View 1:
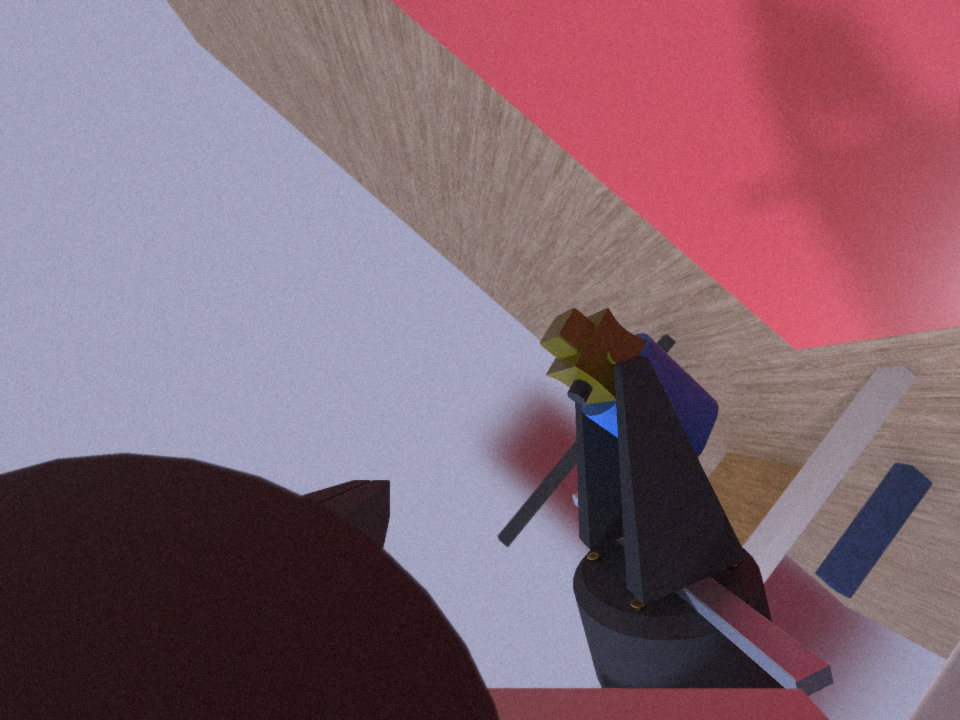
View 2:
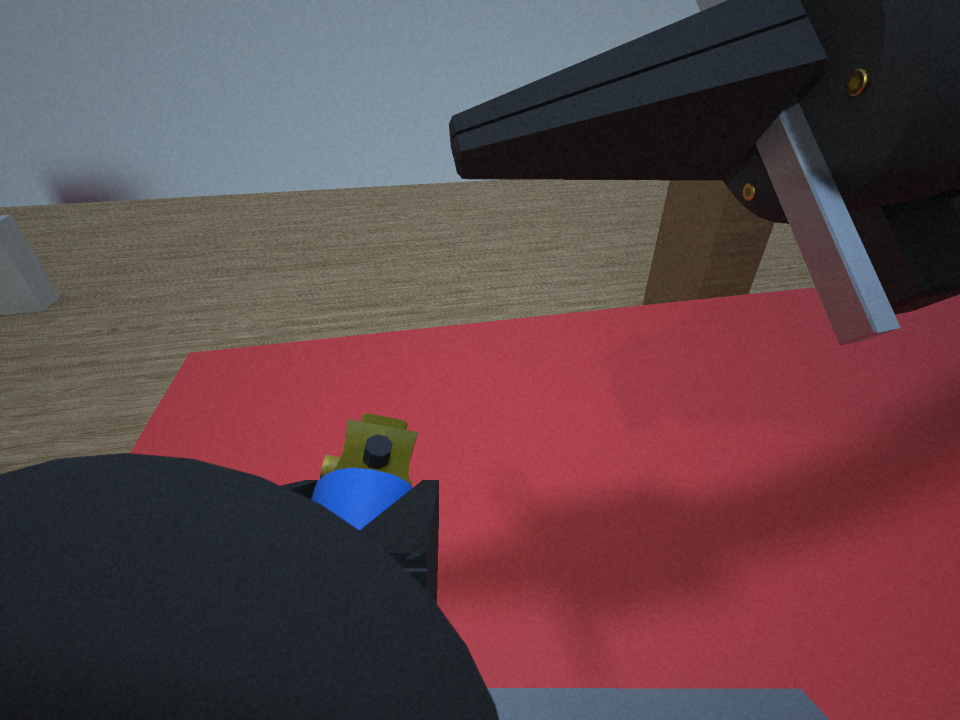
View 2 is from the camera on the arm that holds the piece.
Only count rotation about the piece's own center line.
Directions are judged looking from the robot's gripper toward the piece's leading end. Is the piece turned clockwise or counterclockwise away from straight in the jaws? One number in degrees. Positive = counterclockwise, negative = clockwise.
-16
